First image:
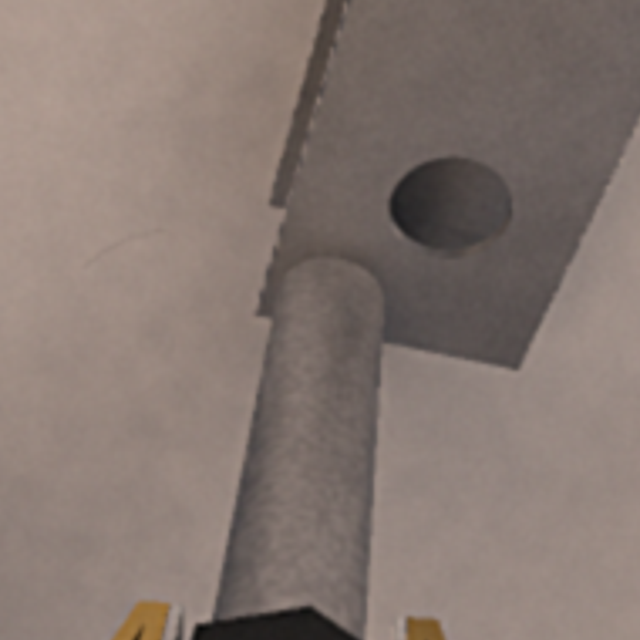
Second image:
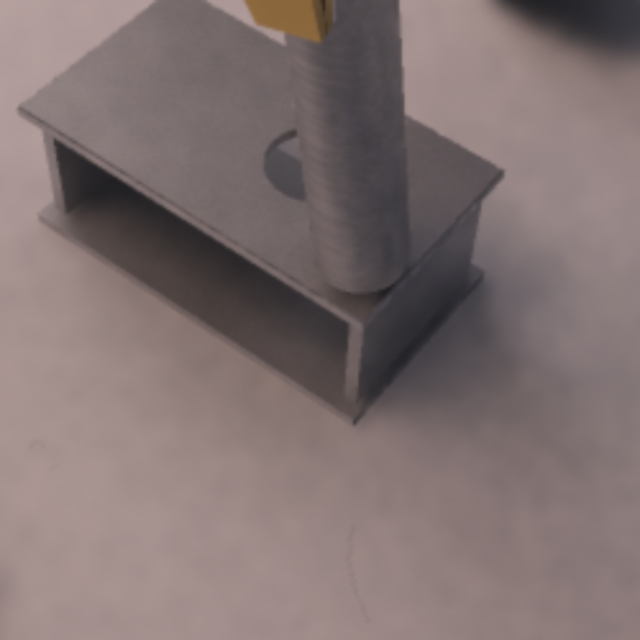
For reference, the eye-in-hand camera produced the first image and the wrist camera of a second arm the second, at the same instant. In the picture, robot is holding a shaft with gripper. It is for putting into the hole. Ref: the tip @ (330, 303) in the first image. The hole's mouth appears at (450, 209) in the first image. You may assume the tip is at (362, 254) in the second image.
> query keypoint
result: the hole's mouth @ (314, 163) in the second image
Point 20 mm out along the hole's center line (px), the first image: (457, 288)
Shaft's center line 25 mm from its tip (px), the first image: (318, 397)
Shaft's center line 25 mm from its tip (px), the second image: (354, 163)
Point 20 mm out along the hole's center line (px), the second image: (317, 90)
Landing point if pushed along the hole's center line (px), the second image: (362, 262)
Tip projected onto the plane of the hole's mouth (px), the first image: (330, 293)
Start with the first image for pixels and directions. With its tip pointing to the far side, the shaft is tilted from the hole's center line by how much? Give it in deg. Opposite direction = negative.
+6
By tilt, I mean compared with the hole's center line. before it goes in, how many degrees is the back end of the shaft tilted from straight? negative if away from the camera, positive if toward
+6°
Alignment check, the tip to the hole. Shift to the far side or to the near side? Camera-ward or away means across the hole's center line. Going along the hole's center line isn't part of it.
Near side
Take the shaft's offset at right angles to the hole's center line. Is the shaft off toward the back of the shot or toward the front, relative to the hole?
Toward the back
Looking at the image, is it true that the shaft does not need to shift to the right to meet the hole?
No
